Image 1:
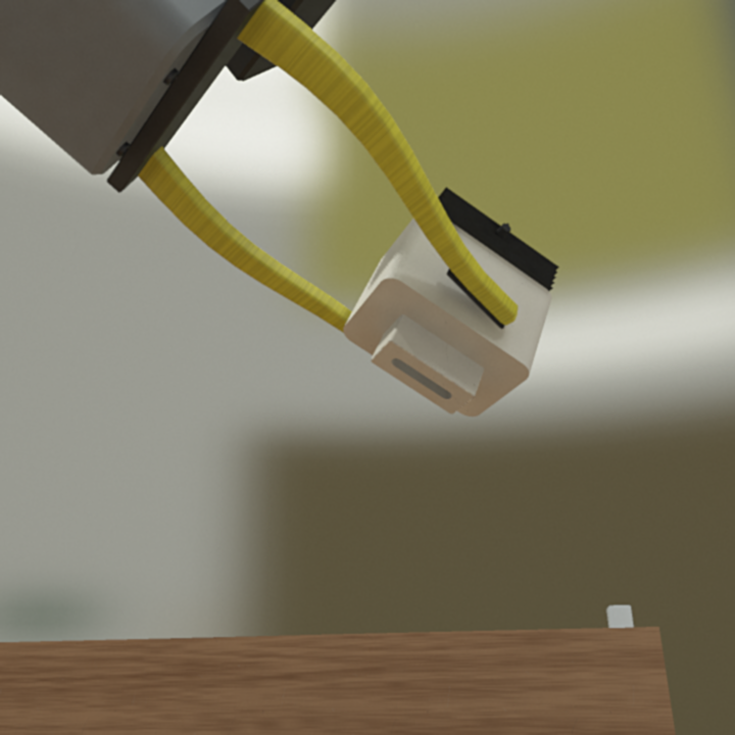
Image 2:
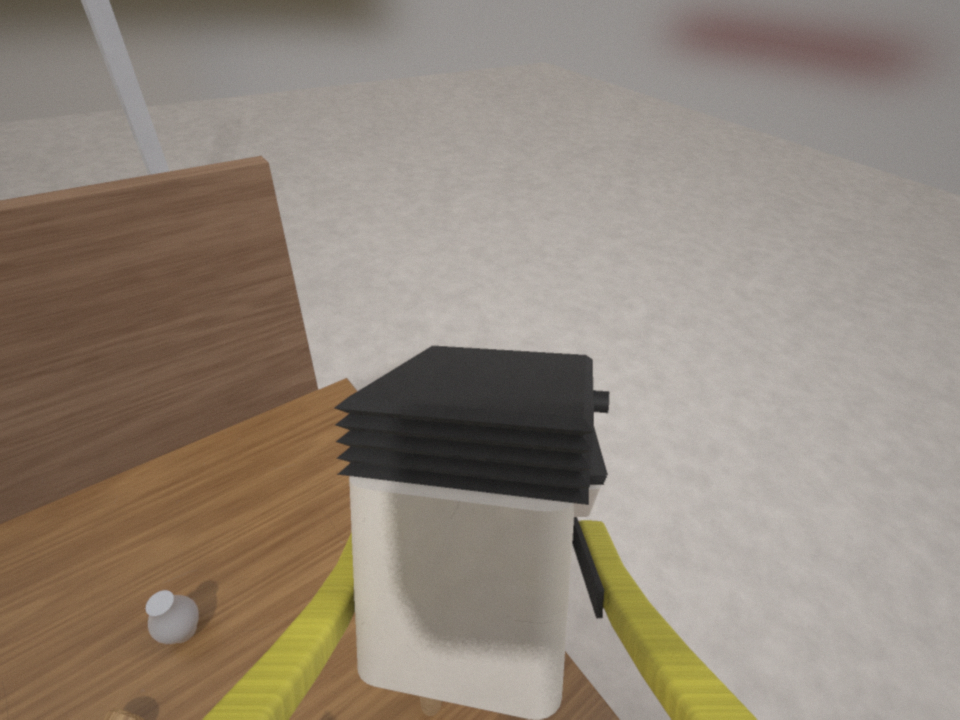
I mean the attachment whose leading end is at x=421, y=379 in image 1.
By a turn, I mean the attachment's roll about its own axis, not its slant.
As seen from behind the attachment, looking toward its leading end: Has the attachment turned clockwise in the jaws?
Yes
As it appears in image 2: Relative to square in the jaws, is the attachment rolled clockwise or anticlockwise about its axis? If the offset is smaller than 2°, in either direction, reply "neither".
Clockwise
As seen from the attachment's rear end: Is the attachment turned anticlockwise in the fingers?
No
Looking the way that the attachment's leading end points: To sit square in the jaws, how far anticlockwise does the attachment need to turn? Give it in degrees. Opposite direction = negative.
12.3
